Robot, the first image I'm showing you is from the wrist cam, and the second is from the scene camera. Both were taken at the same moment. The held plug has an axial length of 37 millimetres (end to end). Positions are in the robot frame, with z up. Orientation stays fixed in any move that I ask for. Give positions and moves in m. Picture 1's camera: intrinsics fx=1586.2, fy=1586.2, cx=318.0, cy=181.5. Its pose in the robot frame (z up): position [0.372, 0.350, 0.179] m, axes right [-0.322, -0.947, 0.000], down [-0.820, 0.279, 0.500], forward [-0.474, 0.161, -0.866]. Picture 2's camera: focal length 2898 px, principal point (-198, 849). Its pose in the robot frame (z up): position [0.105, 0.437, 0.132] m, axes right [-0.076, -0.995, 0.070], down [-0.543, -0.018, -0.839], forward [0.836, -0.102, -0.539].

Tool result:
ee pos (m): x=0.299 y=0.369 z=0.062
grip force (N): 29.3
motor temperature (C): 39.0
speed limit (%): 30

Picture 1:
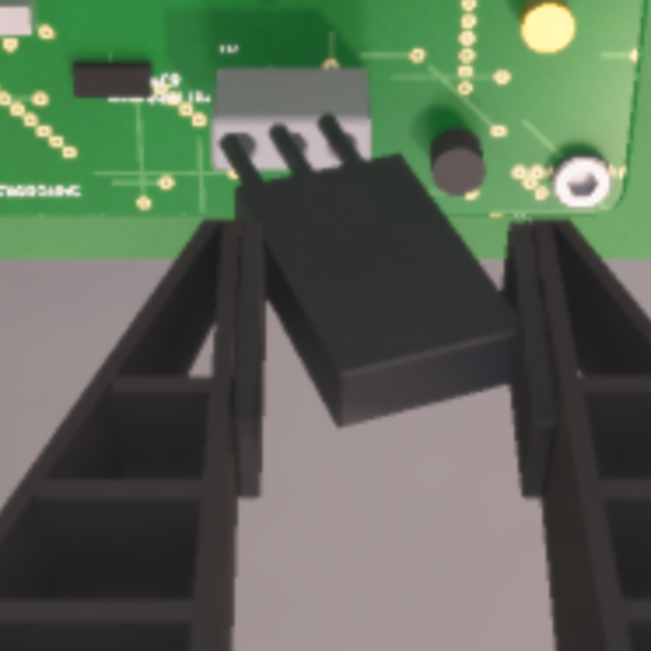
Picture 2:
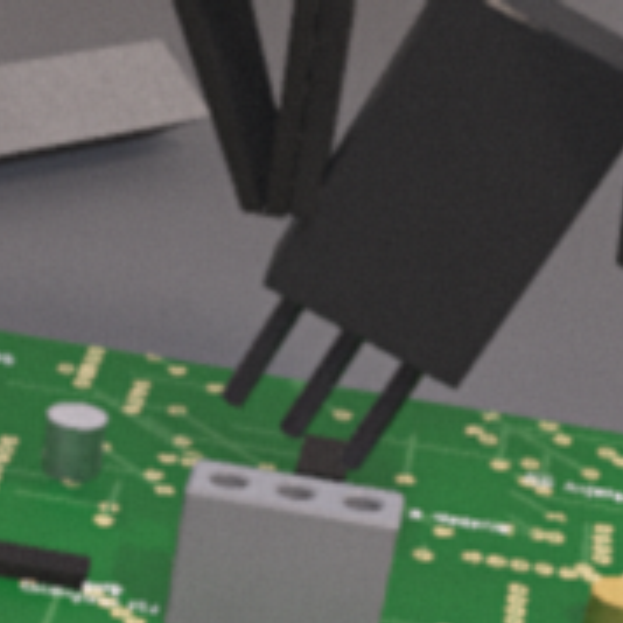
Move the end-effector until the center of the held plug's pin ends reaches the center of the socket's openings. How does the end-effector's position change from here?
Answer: x=-0.004 y=0.000 z=-0.003
